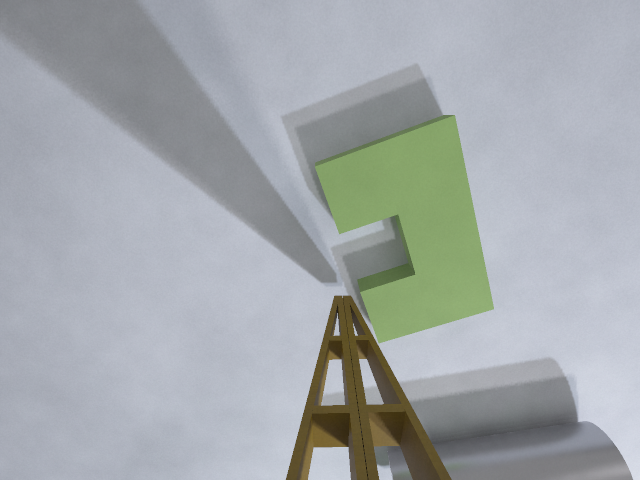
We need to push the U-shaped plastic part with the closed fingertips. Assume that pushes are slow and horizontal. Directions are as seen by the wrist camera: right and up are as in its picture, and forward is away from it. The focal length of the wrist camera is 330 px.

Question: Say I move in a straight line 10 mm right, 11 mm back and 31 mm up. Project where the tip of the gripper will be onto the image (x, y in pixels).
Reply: (367, 231)

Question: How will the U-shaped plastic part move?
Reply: It slides along with almost no turn.

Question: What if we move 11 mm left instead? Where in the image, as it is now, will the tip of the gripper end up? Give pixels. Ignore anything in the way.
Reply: (319, 299)

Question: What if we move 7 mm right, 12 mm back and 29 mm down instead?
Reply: (360, 373)
